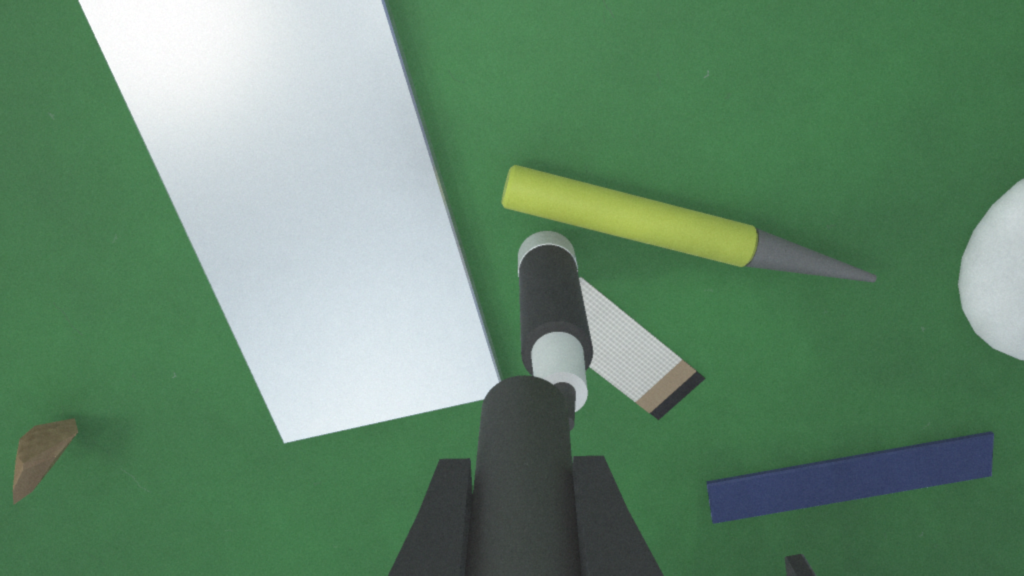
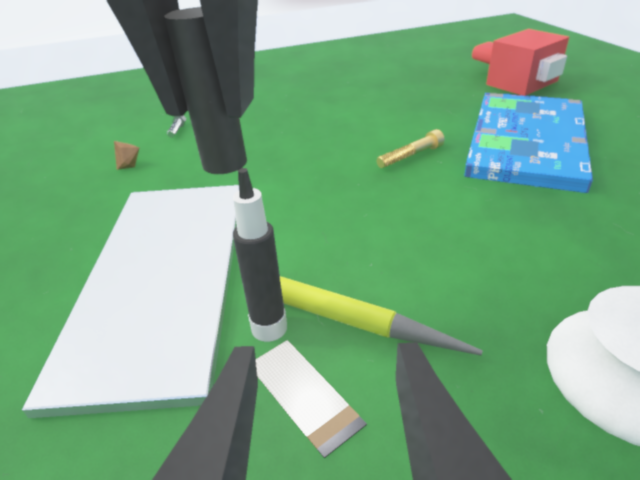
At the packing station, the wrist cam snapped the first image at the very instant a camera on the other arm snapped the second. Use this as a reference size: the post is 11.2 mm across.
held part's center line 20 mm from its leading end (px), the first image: [523, 483]
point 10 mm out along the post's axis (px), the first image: [569, 458]
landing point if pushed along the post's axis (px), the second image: [225, 164]

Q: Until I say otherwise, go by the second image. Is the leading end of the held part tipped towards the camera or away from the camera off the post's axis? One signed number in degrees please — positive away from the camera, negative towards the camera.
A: -0.6
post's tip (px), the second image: [242, 170]
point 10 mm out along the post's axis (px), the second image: [238, 143]
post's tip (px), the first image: [565, 424]

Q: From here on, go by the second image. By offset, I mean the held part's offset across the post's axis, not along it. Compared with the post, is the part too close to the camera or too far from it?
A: Too far

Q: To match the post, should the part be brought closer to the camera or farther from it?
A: Closer
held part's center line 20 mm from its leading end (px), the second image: [213, 109]
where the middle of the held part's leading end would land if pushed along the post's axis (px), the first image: [524, 410]
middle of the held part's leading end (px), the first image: [524, 411]
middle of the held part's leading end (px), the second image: [225, 163]

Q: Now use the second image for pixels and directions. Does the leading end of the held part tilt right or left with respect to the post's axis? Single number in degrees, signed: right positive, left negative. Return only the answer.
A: 1.2
